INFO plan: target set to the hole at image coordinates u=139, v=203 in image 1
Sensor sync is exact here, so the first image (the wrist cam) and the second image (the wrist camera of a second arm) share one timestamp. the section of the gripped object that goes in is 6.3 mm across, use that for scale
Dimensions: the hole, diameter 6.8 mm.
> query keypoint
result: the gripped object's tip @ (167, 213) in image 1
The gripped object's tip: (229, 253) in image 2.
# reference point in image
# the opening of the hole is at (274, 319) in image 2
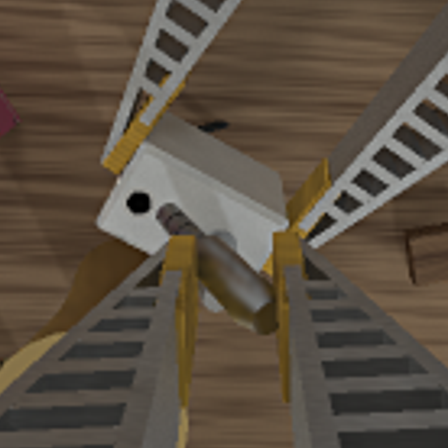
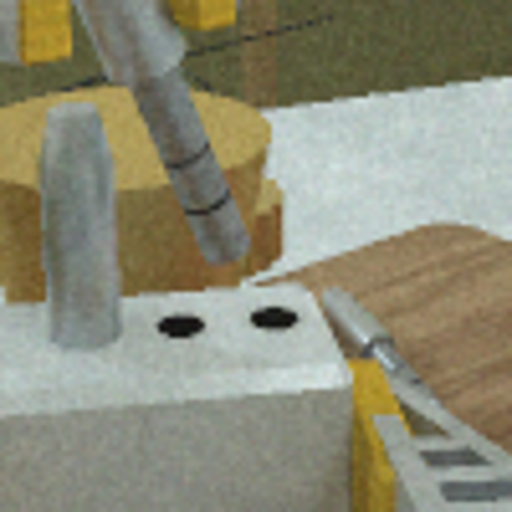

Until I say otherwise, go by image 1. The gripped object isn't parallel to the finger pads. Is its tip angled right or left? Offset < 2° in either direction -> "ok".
left
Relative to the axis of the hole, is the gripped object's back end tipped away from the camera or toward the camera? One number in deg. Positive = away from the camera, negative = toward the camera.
-8
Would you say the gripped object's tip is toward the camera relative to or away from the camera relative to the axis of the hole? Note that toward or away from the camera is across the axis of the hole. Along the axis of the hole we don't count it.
toward
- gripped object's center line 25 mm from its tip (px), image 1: (200, 248)
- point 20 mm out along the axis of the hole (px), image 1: (128, 230)
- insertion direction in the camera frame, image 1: [-0.05, -0.16, 0.99]
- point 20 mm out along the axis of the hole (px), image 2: (273, 181)
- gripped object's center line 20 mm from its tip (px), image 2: (176, 129)
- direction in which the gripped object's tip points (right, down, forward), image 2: [0.33, 0.81, 0.49]
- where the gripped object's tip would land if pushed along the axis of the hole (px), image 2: (230, 343)
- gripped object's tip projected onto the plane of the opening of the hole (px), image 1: (171, 196)
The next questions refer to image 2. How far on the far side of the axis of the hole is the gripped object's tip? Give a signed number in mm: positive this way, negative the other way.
-7
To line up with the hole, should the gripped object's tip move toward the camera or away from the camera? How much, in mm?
7 mm away
